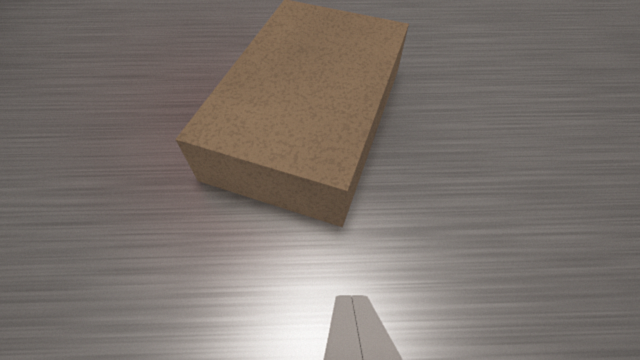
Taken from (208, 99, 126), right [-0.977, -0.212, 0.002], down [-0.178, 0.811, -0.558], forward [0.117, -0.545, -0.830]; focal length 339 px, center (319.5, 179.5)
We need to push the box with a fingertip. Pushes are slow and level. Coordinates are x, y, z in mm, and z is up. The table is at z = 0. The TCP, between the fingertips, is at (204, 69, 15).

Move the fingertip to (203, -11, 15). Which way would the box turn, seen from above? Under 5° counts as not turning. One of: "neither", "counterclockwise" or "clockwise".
neither
